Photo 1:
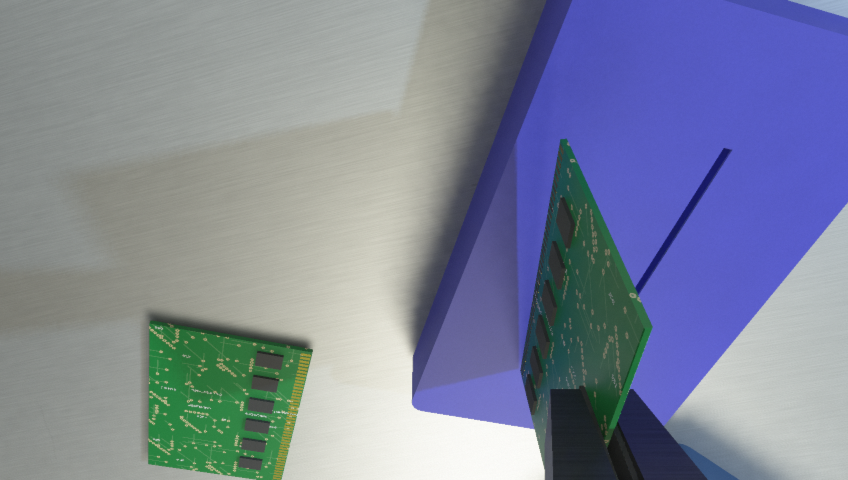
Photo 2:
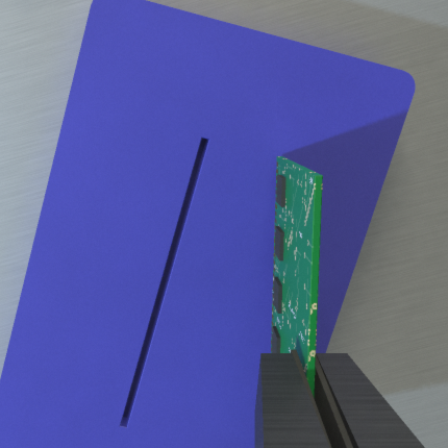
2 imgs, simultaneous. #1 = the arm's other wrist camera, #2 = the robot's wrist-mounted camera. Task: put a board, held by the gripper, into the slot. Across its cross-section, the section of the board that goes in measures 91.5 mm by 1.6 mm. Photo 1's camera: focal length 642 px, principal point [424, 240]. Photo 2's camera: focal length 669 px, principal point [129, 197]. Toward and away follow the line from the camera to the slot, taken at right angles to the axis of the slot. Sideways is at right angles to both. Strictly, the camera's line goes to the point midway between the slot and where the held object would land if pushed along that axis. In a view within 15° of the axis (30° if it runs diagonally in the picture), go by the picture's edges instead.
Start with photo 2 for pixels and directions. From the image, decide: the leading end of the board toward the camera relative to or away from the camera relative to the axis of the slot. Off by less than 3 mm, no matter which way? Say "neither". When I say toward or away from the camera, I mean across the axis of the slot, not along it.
Away
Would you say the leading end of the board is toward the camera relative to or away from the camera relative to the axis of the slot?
Away
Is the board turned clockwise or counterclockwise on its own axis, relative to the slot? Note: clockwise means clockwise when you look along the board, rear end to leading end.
Counterclockwise
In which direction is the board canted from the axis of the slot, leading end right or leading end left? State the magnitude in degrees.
Right, 3 deg
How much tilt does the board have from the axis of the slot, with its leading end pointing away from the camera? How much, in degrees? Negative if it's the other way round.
6
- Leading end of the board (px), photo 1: [539, 273]
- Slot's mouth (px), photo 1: [644, 279]
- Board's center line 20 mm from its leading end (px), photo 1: [556, 327]
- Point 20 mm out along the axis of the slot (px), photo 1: [663, 329]
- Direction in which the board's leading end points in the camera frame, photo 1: [-0.09, -0.67, 0.73]
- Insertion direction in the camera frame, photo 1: [0.00, -0.62, 0.78]
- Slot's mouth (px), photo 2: [162, 289]
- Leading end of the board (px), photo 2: [274, 313]
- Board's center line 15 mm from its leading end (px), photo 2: [281, 330]
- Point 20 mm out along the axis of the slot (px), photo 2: [166, 313]
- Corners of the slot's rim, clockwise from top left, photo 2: [200, 144], [207, 145], [128, 422], [121, 420]
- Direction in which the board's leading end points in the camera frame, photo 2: [0.09, -0.13, 0.99]
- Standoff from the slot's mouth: 4 mm
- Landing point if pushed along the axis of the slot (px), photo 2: [271, 308]
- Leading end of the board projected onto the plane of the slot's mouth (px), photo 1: [537, 264]
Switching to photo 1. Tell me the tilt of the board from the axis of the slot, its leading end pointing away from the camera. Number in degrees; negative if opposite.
-6
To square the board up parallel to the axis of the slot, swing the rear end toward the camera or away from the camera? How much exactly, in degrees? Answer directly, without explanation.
Toward, 6 deg
